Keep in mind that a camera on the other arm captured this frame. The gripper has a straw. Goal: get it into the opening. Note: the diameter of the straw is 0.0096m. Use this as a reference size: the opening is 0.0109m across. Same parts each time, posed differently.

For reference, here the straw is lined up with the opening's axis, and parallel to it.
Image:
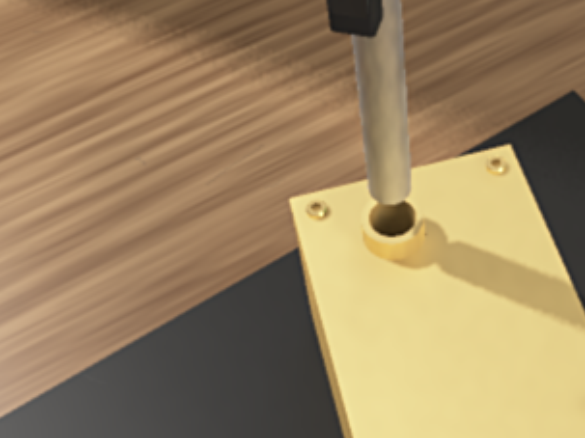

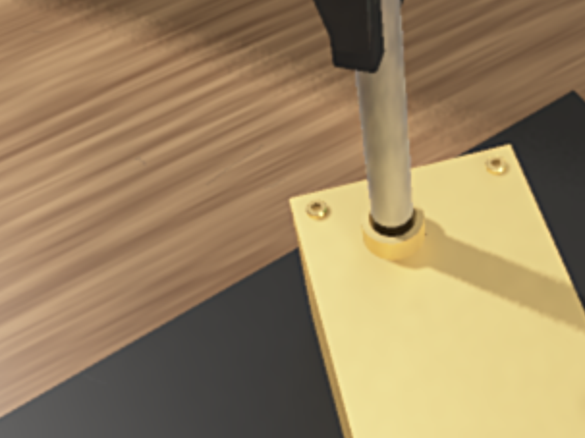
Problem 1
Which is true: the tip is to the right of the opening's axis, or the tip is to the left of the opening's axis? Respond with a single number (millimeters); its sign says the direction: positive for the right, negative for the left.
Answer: 0.0
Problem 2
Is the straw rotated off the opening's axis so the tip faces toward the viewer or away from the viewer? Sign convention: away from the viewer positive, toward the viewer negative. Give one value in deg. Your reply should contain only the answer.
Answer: 1
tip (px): [391, 209]

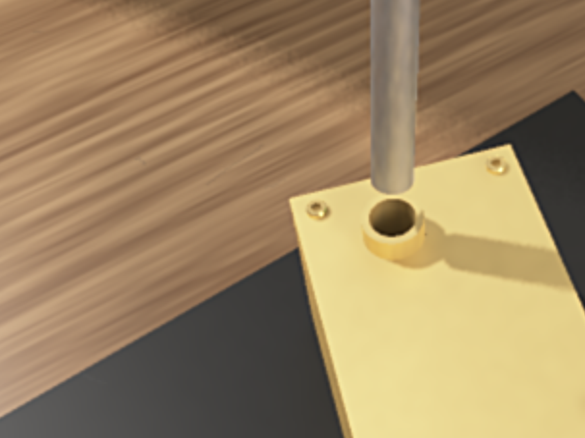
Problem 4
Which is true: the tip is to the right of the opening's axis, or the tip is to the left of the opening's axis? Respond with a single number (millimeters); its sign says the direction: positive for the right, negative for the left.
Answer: 0.6
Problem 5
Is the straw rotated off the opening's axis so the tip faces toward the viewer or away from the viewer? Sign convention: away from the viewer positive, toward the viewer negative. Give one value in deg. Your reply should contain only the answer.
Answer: -11
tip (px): [392, 180]

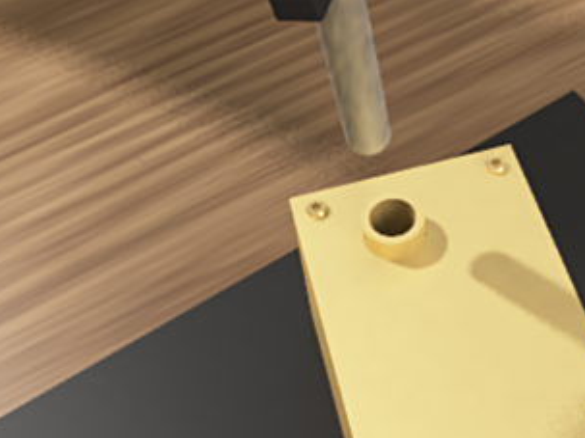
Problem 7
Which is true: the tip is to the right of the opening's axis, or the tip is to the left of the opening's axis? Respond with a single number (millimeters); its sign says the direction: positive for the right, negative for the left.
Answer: -3.6
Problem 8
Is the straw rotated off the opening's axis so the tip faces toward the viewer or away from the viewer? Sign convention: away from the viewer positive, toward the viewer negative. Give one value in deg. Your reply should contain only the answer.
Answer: 10
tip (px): [368, 135]

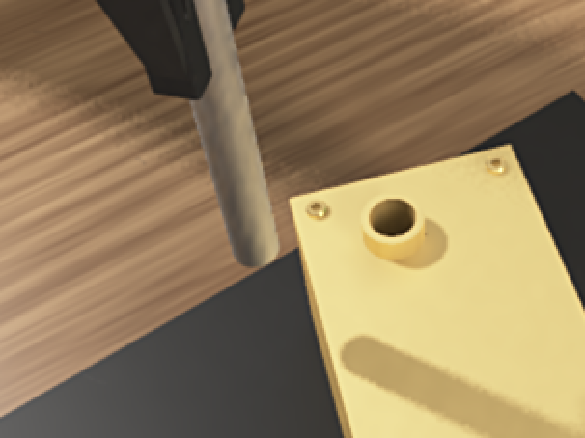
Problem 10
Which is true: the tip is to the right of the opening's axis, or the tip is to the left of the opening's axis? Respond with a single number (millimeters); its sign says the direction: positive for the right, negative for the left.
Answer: -29.9
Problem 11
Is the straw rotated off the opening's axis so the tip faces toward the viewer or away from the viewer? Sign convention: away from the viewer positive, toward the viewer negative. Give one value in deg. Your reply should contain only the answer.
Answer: 0
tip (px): [255, 247]

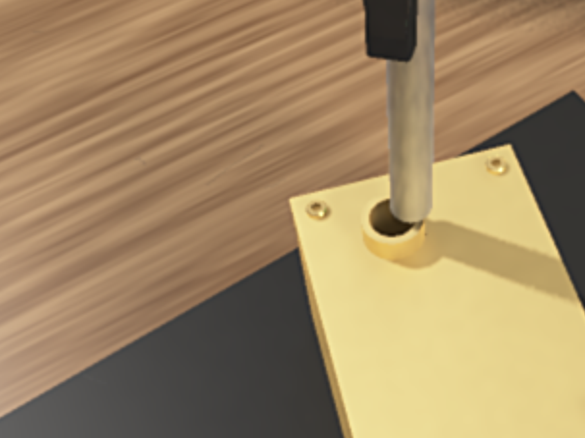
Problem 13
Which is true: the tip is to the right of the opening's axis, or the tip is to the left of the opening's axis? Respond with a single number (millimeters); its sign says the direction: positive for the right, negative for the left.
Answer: 4.4
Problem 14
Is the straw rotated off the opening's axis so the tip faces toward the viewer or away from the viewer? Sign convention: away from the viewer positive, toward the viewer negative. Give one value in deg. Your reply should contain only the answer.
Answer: -2
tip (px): [411, 205]

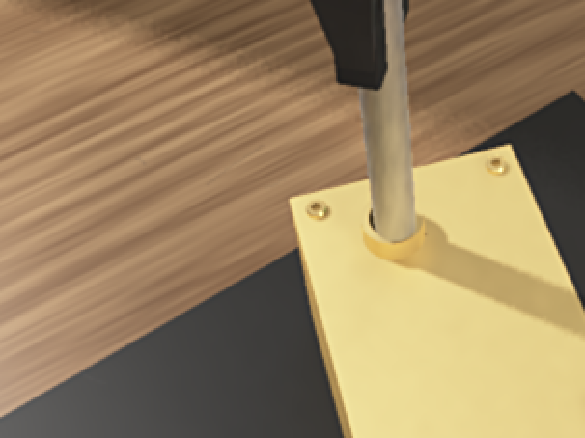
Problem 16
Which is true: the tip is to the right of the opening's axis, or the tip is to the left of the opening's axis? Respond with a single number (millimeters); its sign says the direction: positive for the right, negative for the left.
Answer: 0.5
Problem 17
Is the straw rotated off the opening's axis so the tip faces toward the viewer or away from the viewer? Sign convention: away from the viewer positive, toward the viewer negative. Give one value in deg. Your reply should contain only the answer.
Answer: 0
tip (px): [395, 223]

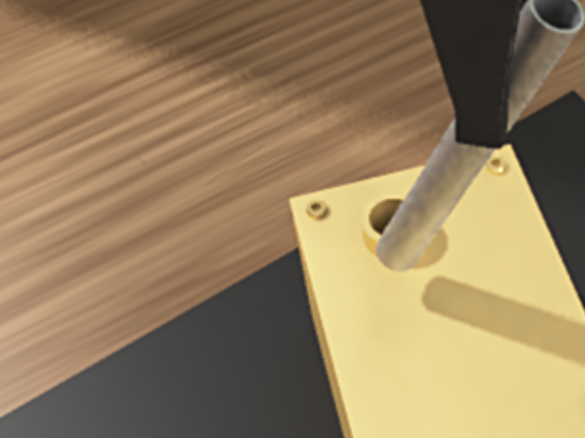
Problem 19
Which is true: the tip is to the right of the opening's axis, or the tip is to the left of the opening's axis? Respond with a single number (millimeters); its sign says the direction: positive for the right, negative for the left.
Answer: 0.3
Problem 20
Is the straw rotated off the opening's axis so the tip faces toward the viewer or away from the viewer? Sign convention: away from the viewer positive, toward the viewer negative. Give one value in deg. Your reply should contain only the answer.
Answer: 7
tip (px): [396, 252]
